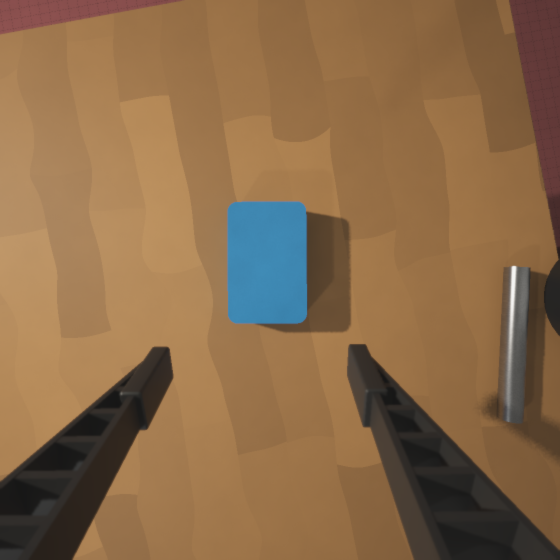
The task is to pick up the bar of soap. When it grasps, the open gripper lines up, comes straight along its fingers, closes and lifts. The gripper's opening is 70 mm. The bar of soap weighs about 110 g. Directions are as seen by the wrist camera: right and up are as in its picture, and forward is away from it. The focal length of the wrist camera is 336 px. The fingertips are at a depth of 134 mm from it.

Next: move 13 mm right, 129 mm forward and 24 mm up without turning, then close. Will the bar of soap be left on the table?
Yes

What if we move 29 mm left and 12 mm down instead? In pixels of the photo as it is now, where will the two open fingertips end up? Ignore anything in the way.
(98, 391) and (273, 389)

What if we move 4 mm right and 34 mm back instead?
(150, 390) and (385, 387)

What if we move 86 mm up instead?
(172, 146) and (347, 143)

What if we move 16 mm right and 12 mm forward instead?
(217, 355) and (377, 353)

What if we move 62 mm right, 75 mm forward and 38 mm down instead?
(310, 393) and (423, 392)

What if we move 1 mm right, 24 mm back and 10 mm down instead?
(152, 411) and (366, 408)

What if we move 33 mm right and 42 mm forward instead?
(261, 342) and (395, 340)
